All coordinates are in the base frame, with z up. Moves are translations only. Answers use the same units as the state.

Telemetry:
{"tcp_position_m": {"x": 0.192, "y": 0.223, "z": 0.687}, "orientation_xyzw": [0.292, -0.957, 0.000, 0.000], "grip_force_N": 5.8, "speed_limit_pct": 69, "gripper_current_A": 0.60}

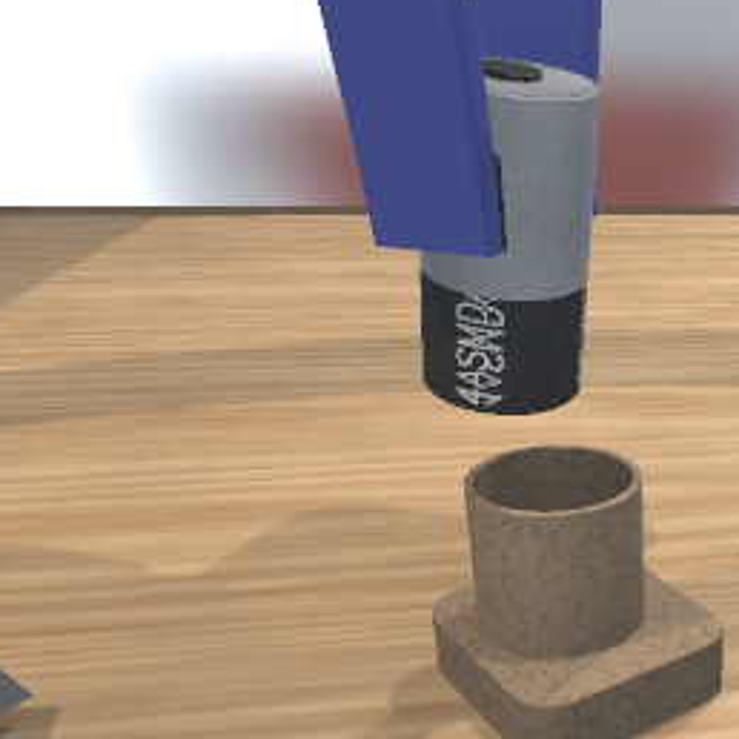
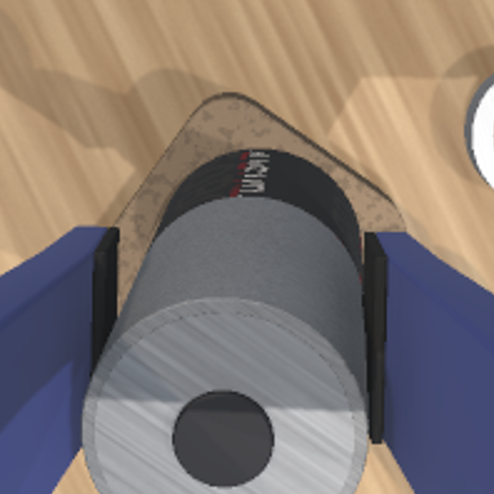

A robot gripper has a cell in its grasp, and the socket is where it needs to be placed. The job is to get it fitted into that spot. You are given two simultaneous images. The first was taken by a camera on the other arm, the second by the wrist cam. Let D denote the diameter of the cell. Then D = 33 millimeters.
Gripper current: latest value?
0.60 A
